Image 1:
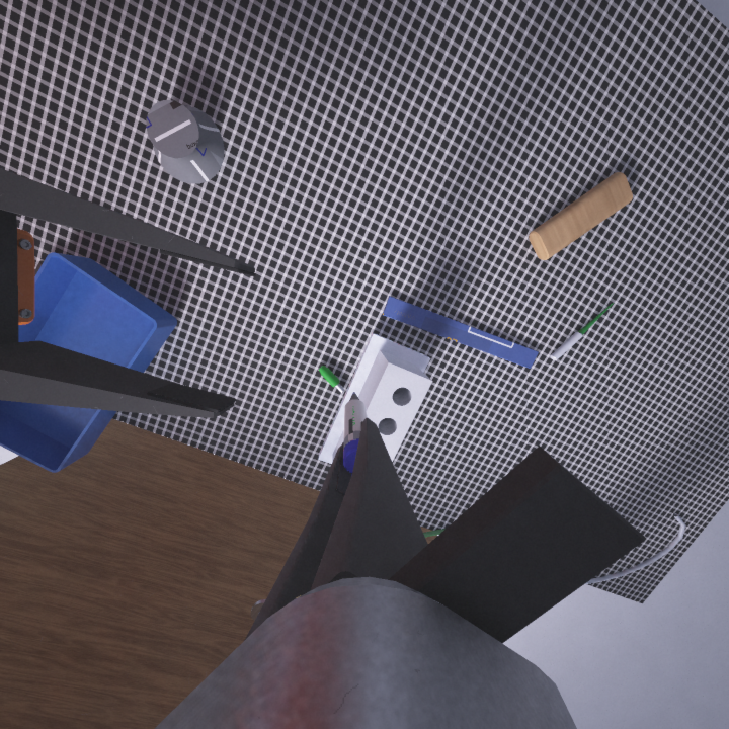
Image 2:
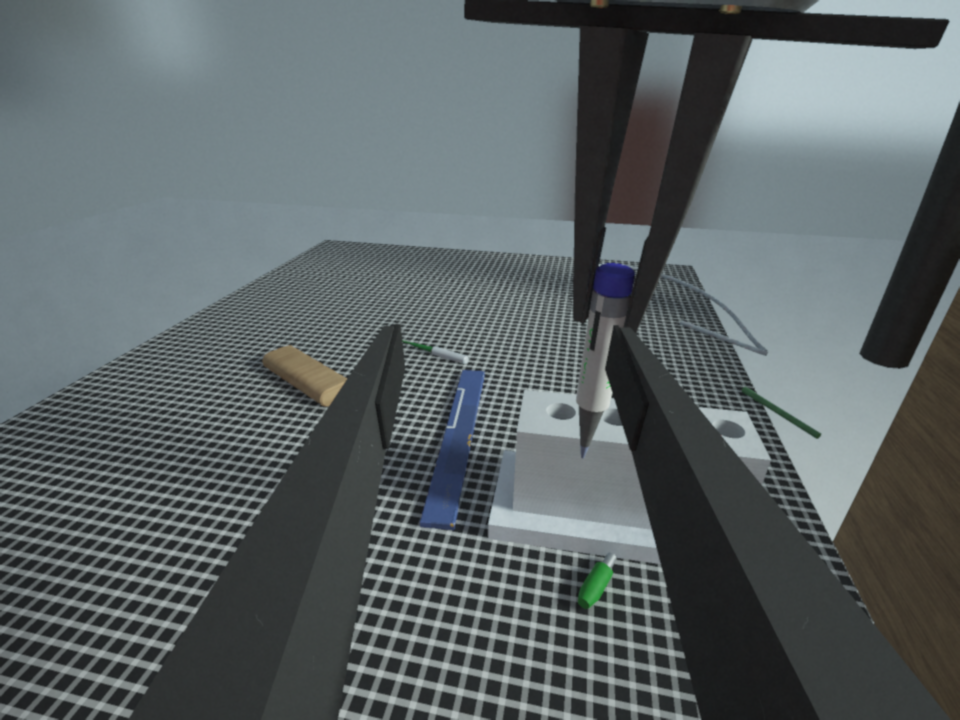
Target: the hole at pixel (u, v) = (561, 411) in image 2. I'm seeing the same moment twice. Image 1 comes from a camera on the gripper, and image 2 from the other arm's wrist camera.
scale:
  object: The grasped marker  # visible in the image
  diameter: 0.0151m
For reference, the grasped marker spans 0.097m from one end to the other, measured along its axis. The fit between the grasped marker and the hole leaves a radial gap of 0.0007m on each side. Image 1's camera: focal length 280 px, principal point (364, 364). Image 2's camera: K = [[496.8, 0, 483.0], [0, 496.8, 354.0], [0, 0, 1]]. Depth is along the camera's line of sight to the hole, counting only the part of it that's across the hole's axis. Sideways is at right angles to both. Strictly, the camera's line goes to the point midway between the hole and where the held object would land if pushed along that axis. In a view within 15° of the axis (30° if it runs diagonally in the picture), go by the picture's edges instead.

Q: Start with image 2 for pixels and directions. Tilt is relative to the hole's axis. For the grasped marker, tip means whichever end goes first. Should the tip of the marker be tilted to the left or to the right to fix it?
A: The tip should be tilted to the right.
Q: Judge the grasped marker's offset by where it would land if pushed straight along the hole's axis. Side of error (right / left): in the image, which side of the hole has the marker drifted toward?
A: Right
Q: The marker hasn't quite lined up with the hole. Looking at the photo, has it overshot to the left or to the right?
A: It has overshot to the right.
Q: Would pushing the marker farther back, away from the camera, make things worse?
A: No
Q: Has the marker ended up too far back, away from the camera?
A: No
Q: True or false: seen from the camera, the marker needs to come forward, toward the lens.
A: False
